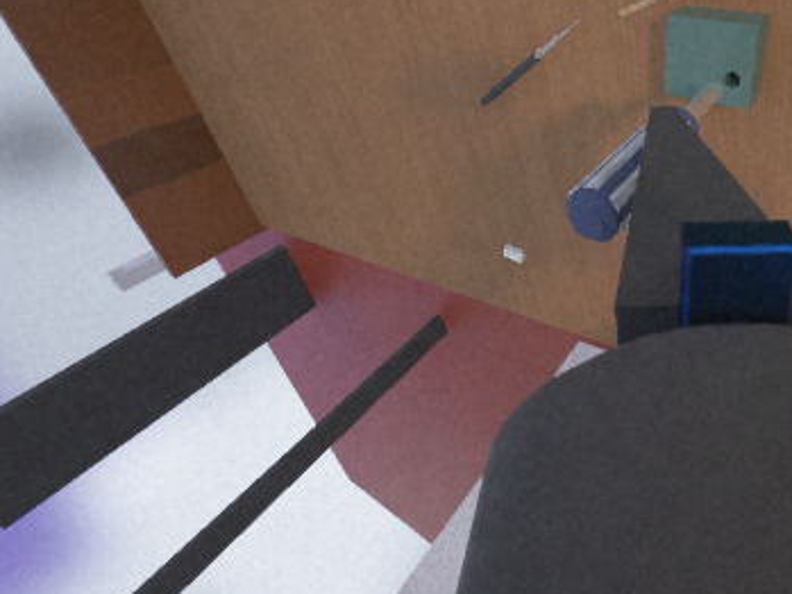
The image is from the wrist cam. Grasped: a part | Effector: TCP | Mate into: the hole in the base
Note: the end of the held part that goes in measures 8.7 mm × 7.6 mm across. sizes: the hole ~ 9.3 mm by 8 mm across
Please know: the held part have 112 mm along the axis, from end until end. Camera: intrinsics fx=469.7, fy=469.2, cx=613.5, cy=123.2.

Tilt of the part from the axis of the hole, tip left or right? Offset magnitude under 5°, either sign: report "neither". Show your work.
Tip at (714, 88)
50 mm back along its center line: (671, 133)
If it were straight, that would be at (674, 132)
The difference has a component of 2.2 px left
At about 2.39 px/mm, that's 2.2 / 2.39 = 0.9 mm
Its back end leans asin(0.9 / 50) = 1° that way, so its tip points right
So: neither
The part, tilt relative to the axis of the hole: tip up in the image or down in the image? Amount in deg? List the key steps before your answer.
Tip at (714, 88)
50 mm back along its center line: (671, 133)
If it were straight, that would be at (674, 132)
The difference has a component of 1.7 px down in the image
At about 2.2 px/mm, that's 1.7 / 2.2 = 0.8 mm
Its back end leans asin(0.8 / 50) = 1° that way, so its tip points up in the image
So: 1° up
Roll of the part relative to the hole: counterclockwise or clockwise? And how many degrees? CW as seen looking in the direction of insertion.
Unclear from this view: probably between 4° clockwise and 30° counterclockwise. I'd look again from closer, or from another side.
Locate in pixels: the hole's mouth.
(731, 79)
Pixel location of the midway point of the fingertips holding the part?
(661, 137)
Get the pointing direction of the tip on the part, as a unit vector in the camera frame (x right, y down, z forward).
[0.51, -0.41, 0.76]
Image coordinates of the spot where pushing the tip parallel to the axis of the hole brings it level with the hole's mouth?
(726, 76)
